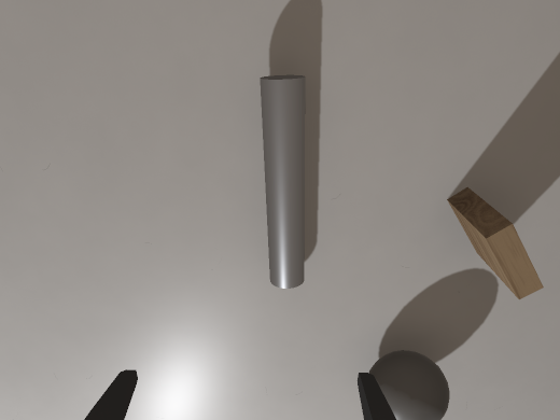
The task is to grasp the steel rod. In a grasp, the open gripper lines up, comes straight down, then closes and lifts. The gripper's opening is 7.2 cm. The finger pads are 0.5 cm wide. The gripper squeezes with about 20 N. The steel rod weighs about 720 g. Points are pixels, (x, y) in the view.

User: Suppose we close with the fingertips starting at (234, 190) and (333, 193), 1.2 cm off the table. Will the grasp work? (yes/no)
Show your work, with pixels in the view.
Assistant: Way in: clear.
The fingers overlap it by 1.6 cm from their tips.
Width at the pads: 2.8 cm
Once gripped, the pads press on it head-on.
Weight: about 720 g
Center of mass: (285, 191), 0.1 cm horizontally from the middle of where it's gripped
The pads can hold that.
Answer: yes
